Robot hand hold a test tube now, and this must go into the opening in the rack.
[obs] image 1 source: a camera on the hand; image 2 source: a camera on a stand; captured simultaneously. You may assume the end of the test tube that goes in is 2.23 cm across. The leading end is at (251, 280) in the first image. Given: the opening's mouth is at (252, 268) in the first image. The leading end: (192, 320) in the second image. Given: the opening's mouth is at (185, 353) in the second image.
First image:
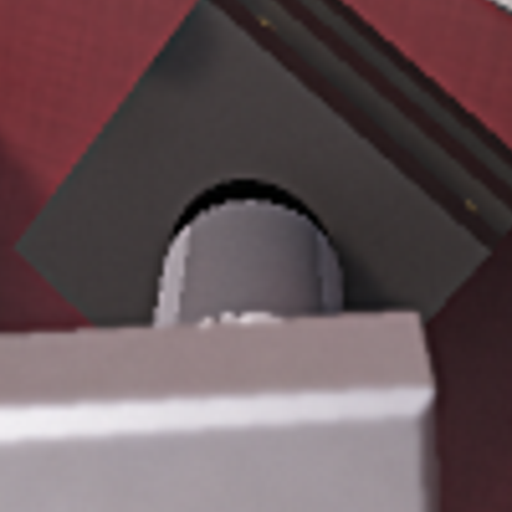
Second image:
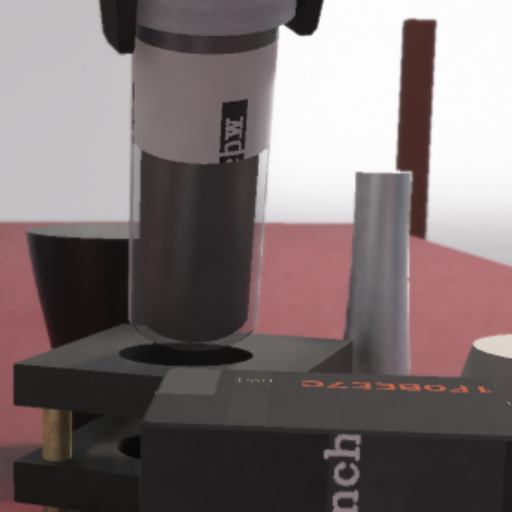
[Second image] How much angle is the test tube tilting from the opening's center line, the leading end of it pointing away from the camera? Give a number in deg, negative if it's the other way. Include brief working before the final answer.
If it were straight, the test tube would be seen about 81° from end-on
It's seen about 60° from end-on
Its rear end leans 81 - 60 = 21° towards the camera, so its leading end points away from the camera
Answer: 21
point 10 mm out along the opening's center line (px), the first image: (222, 290)
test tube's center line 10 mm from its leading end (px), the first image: (250, 314)
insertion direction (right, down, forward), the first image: [0.37, -0.18, 0.91]
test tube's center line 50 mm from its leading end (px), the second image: (205, 37)
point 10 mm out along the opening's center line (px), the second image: (186, 297)
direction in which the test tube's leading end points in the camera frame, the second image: [-0.01, 0.85, 0.53]
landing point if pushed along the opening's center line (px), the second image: (191, 356)
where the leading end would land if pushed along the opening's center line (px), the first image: (269, 267)
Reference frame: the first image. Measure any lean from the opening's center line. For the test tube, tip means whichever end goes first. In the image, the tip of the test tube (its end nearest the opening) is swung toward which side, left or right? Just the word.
left
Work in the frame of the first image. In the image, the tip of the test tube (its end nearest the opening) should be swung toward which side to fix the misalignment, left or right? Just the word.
right
